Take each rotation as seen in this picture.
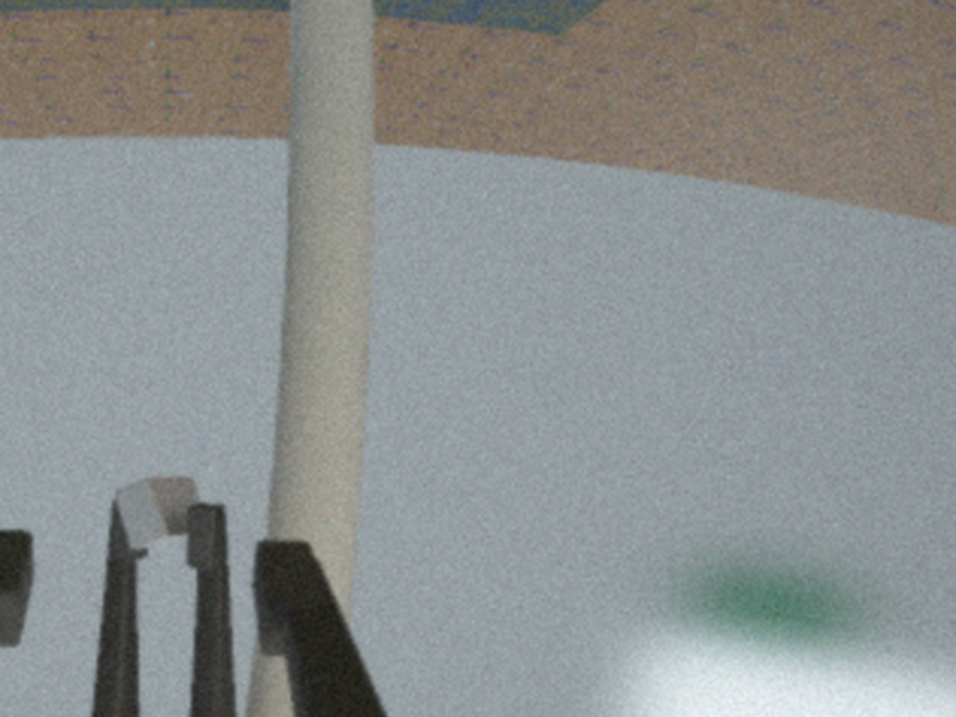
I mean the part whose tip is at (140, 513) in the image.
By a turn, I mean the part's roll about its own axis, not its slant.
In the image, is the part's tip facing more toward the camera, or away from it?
toward

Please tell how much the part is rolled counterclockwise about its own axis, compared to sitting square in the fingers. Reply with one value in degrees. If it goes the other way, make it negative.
23

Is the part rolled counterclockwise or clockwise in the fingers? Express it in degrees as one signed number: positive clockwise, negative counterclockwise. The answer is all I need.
-23
